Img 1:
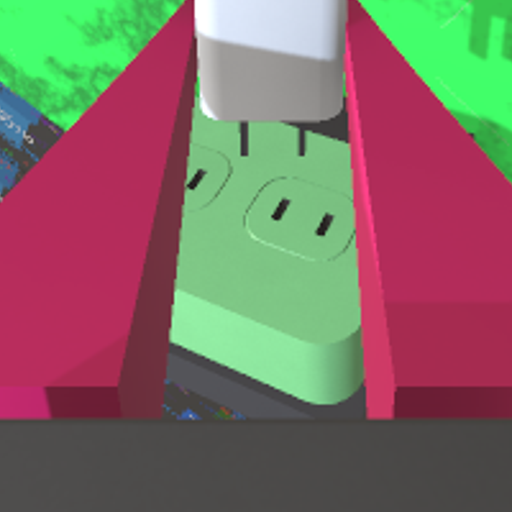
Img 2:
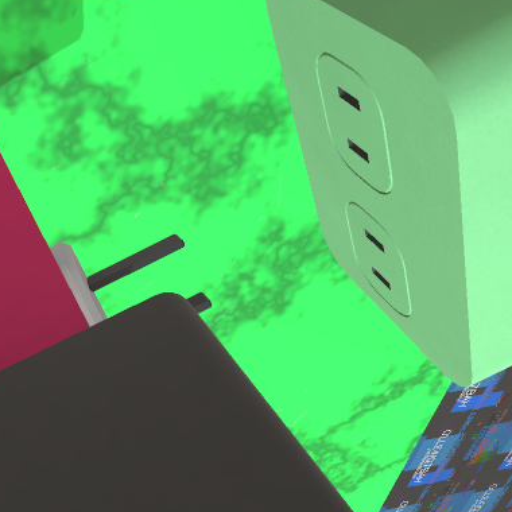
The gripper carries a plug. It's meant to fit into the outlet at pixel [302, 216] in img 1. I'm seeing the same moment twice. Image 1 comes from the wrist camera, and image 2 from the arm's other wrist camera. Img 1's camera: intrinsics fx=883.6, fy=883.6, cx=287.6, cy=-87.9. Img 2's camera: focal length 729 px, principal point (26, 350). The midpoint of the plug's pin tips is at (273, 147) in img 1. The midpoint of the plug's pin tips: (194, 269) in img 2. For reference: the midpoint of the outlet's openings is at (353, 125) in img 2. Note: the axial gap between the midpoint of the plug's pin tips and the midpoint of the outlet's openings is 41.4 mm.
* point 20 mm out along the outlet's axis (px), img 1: (299, 162)
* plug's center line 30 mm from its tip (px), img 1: (272, 40)
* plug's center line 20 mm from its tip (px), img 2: (97, 316)
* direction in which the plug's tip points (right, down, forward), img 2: [0.89, -0.43, -0.15]
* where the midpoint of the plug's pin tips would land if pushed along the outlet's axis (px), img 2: (403, 155)
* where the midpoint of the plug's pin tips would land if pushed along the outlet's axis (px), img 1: (281, 269)
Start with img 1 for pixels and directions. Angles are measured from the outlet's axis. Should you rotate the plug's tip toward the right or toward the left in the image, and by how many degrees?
Toward the right, 2°
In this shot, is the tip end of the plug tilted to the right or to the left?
It's tilted to the left.
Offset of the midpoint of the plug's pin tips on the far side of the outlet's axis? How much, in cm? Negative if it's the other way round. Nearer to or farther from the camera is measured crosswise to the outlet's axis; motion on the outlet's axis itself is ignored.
-1.56
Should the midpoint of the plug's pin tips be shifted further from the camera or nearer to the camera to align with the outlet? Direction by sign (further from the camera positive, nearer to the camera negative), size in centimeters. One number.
1.56
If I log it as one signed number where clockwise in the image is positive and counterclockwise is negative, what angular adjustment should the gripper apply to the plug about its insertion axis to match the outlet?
26°
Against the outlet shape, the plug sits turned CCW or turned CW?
CCW
